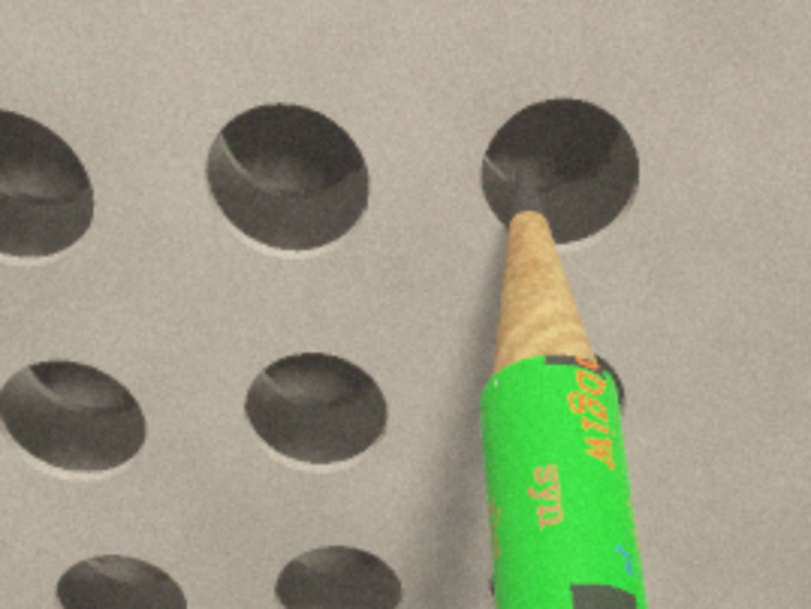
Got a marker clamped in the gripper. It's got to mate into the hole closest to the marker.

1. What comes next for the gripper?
Swing the marker's rear end 15° to the near side, pivoting on its leading end. Move the marker 5.1 mm right and 2.7 mm to the far side. Then guide it straight in.

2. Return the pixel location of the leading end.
[522, 173]

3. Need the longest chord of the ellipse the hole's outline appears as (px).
160

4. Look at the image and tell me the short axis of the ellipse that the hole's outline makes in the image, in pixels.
151

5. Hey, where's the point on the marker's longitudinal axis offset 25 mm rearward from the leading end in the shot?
[537, 306]

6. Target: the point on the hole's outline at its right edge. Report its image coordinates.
[639, 163]

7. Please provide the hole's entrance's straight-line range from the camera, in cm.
21.1 cm

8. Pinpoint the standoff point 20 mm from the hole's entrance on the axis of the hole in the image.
[573, 248]

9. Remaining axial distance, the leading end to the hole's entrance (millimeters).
2.2 mm

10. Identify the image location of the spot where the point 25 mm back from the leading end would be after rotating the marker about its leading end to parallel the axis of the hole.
[536, 263]

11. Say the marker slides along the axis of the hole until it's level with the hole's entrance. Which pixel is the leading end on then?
[521, 166]
